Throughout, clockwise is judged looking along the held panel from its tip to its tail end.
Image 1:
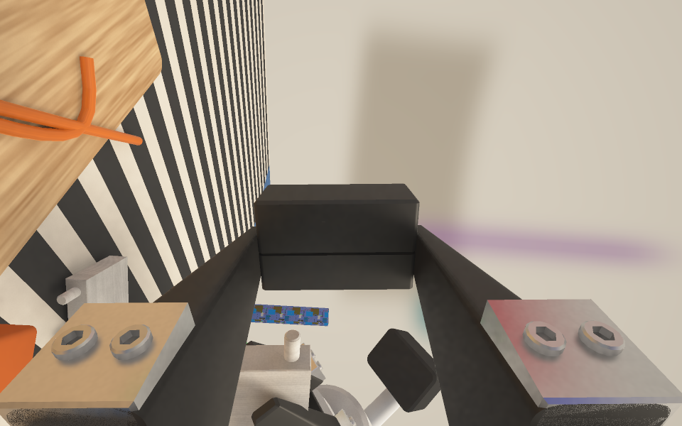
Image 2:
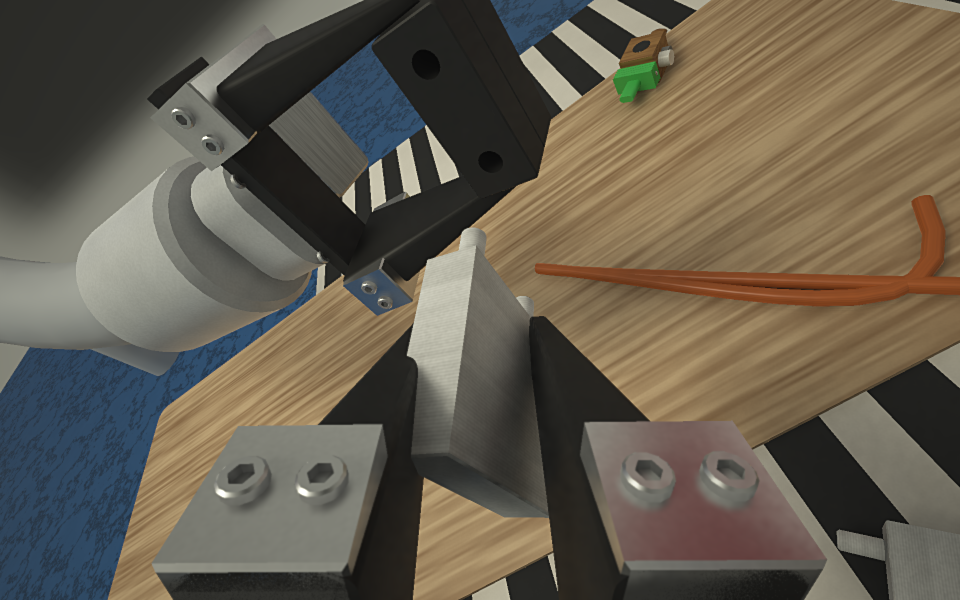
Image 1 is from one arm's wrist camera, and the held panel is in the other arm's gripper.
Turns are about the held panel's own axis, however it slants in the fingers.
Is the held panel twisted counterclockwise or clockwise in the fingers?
clockwise
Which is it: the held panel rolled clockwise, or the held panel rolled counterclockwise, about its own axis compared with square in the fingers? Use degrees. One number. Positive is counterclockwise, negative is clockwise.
-28
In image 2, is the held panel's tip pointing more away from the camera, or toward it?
away
